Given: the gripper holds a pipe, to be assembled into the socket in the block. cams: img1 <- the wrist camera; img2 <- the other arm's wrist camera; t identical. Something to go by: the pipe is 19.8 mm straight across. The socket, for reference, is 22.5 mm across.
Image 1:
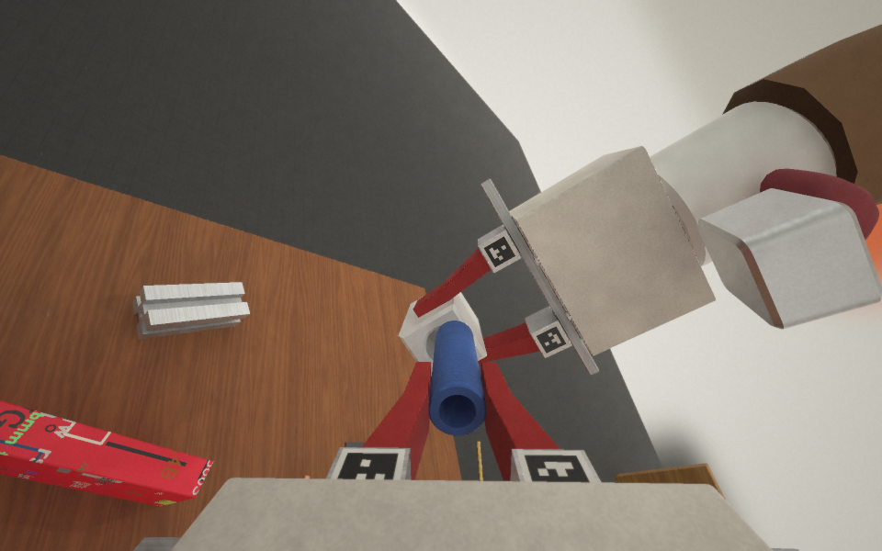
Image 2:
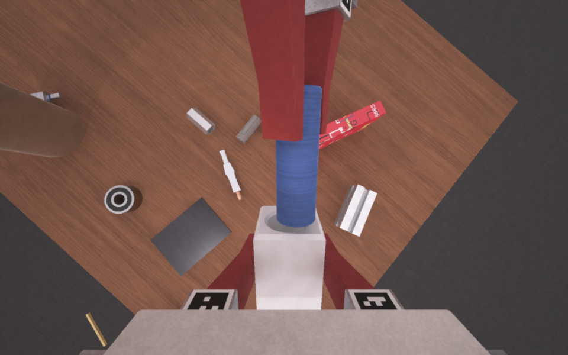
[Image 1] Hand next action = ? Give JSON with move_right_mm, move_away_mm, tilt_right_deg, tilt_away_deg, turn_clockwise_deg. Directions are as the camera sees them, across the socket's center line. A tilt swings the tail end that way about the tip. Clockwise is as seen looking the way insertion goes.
{"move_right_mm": -4.5, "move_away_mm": 7.6, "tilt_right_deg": 0, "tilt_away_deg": 0, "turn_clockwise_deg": 0}

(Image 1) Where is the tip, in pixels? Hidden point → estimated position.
[454, 338]

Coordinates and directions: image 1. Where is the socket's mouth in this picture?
[446, 347]

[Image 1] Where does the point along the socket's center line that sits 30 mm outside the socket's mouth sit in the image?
[445, 375]

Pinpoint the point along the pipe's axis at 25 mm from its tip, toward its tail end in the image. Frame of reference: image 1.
[455, 360]

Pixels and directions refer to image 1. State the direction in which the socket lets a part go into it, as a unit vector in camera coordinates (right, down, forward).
[0.02, -0.21, 0.98]

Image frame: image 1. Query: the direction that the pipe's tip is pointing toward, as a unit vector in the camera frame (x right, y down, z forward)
[0.02, -0.21, 0.98]

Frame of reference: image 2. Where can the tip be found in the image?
[295, 217]

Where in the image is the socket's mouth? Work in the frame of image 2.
[287, 219]

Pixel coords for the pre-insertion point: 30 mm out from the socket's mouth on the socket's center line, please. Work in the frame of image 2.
[287, 167]

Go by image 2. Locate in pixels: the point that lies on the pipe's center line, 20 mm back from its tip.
[296, 180]

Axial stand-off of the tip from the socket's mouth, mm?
6 mm

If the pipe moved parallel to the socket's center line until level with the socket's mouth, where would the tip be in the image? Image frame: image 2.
[295, 227]

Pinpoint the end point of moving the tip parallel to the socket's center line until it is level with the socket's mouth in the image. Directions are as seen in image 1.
[454, 334]
